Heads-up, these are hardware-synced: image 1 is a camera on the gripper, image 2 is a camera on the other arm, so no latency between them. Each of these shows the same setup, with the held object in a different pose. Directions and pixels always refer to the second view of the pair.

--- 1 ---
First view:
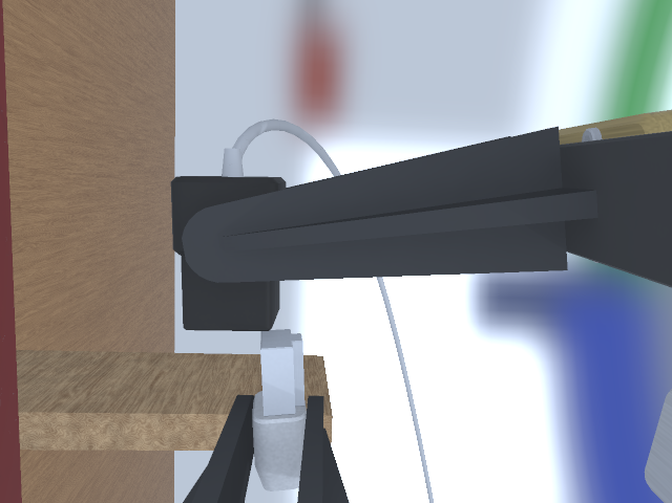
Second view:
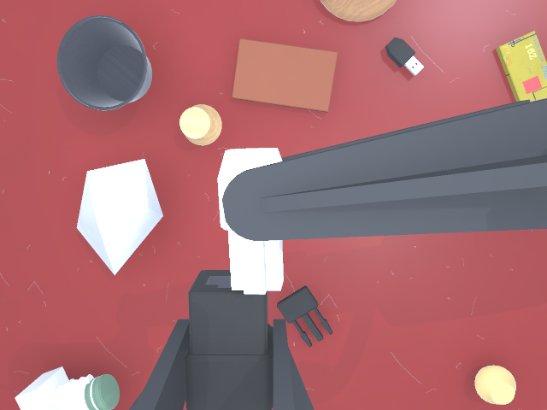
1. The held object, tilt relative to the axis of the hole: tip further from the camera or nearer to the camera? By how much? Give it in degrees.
further, 2°
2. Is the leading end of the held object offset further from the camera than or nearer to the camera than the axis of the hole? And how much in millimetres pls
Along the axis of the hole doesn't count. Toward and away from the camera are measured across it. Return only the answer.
nearer, 10.7 mm
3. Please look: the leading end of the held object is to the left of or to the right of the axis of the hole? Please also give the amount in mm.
right, 6.9 mm
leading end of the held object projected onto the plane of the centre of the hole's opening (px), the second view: [258, 294]

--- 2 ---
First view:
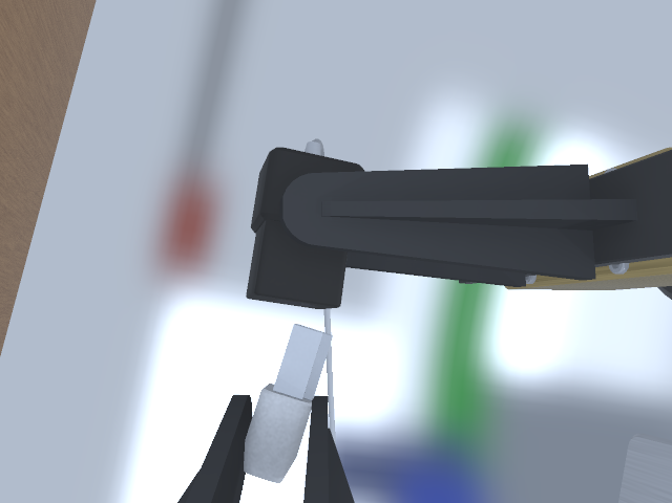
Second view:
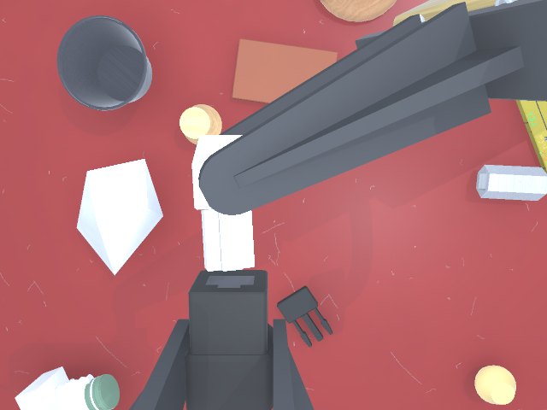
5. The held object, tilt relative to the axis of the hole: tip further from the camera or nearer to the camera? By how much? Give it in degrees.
nearer, 9°
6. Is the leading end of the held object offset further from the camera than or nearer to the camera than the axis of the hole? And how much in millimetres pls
nearer, 5.2 mm
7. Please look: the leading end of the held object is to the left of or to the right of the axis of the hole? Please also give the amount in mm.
left, 0.3 mm
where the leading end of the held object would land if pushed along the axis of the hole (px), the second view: [229, 286]

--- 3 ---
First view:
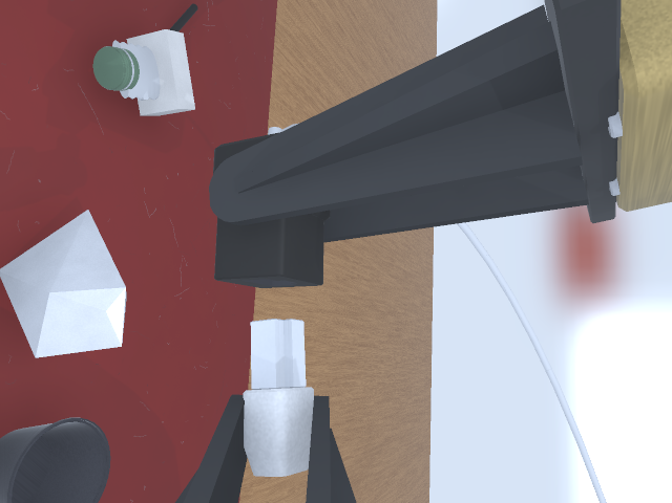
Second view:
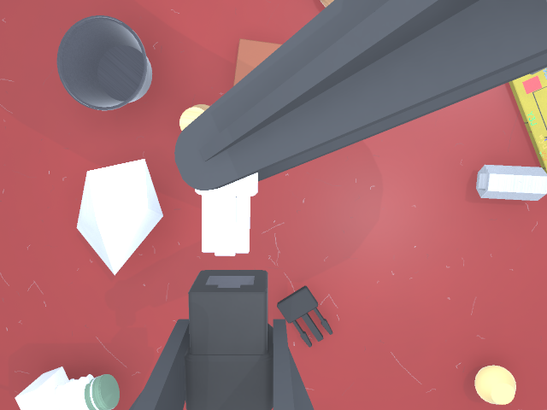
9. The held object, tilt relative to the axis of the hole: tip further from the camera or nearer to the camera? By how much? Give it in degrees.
further, 5°
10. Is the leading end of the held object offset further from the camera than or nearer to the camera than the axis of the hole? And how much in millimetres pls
nearer, 1.8 mm
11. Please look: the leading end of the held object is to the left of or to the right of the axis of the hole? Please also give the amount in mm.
left, 1.0 mm
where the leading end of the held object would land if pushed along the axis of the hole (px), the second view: [227, 282]
